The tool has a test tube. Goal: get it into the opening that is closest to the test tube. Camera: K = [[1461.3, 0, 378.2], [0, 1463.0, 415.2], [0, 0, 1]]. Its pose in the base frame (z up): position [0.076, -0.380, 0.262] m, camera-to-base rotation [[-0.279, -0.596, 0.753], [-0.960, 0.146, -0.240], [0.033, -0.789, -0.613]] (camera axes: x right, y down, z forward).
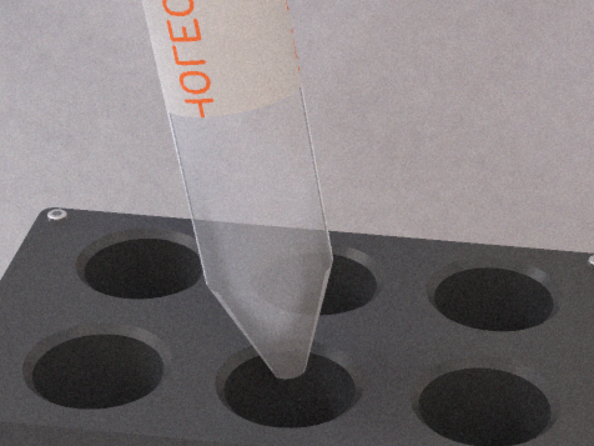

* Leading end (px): [290, 371]
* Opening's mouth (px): [289, 381]
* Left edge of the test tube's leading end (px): [274, 373]
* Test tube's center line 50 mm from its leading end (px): [247, 162]
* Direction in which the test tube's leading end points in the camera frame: [0.15, 0.87, 0.48]
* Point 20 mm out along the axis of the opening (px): [289, 308]
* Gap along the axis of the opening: 2.9 mm
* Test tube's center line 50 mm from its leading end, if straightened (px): [289, 175]
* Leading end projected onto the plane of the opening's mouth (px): [290, 381]
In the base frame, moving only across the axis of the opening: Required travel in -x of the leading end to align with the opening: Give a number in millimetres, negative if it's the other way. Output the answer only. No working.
0.0
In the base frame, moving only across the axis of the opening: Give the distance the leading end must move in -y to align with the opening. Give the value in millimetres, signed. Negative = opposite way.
-0.1
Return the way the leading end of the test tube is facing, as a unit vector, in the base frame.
[-0.20, -0.13, -0.97]
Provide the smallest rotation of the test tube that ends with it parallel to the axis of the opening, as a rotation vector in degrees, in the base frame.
[8, -11, 0]
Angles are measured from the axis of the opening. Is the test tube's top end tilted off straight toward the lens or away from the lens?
Away from the lens, 10 degrees.
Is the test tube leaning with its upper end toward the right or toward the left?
Its upper end is leaning toward the left.
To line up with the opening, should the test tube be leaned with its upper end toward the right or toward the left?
Its upper end should be leaned toward the right.
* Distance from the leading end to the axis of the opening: 0.1 mm
